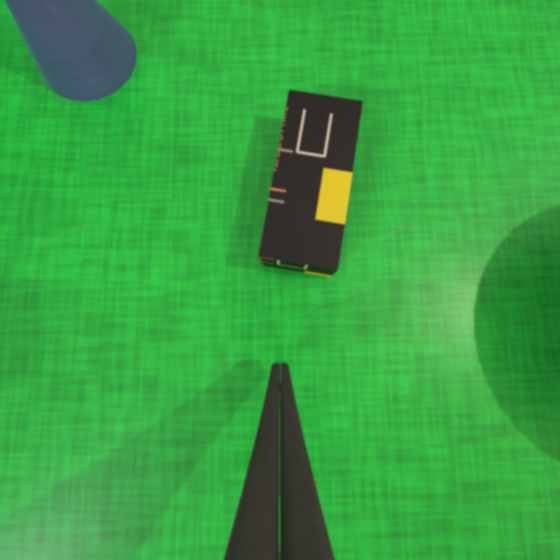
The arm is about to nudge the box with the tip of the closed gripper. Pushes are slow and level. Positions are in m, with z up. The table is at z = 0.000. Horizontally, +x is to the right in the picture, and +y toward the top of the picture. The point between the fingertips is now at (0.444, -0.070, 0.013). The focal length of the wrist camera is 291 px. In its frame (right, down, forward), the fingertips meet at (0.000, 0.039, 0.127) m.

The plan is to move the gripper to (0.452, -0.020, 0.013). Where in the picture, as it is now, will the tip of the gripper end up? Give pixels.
(298, 256)

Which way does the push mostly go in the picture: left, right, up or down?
up

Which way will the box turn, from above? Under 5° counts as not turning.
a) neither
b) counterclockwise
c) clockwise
a
